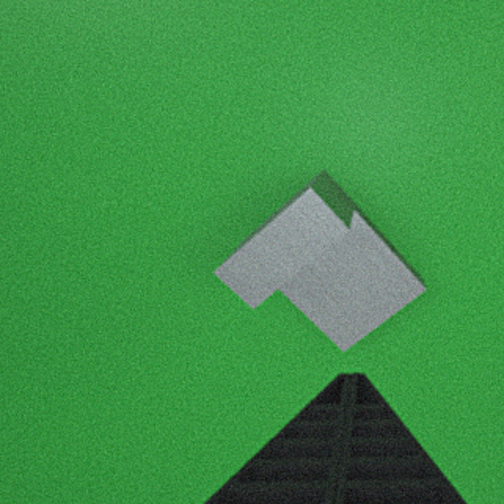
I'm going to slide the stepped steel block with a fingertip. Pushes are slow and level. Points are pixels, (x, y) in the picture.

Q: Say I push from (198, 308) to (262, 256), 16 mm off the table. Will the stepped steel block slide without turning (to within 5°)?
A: No
